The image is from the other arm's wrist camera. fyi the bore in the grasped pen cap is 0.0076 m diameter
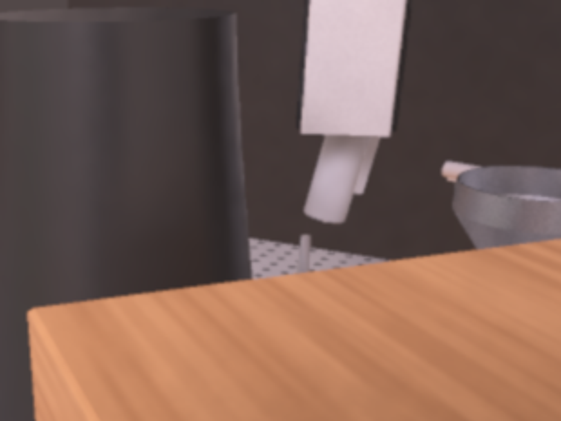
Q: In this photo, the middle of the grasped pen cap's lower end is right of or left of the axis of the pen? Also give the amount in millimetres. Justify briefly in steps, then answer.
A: Leading end at (324, 216), pen at (305, 236)
Gap along the axis ≈ 6.4 mm
Pushed straight on, it lands at (321, 242)
Its miss has a component of 16.5 px right
Scale that way ≈ 4.24 px/mm
Offset = 16.5 / 4.24 = 3.9 mm
So: right, 3.9 mm

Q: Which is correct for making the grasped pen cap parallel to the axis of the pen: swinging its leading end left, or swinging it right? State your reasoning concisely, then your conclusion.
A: Leading end at (324, 216)
10 mm back along its center line: (336, 174)
If it were straight, that would be at (327, 173)
The difference has a component of 8.8 px right
At about 4.47 px/mm, that's 8.8 / 4.47 = 2.0 mm
Its back end leans asin(2.0 / 10) = 12° that way, so its leading end points left
So: right
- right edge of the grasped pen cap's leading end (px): (344, 221)
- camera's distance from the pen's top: 20.7 cm
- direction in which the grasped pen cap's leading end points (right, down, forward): [-0.19, 0.88, 0.43]
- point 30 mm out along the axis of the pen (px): (315, 109)
